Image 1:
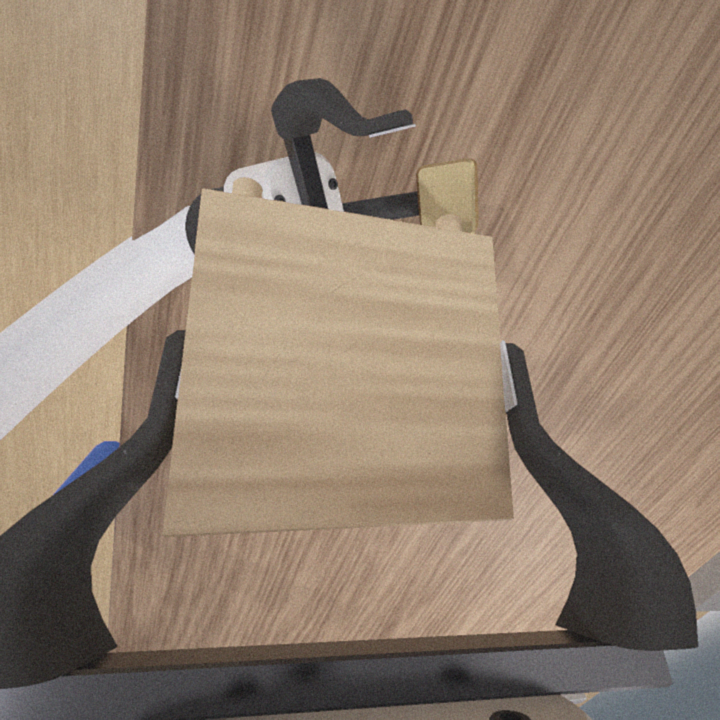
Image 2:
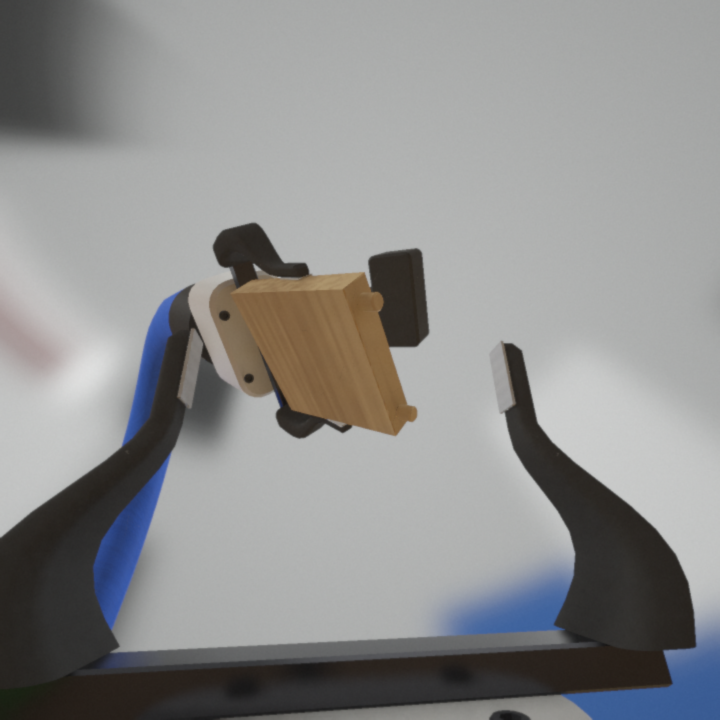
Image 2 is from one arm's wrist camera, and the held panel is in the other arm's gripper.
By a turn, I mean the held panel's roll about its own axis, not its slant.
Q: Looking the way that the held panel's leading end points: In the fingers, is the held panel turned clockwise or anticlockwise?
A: Clockwise
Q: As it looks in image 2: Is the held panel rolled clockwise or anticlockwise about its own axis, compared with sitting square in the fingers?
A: Anticlockwise
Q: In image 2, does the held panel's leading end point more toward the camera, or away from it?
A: Toward
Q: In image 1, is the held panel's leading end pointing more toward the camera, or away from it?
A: Away
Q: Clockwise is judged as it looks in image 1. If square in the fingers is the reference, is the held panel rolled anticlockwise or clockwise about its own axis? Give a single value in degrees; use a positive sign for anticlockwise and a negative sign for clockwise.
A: -9
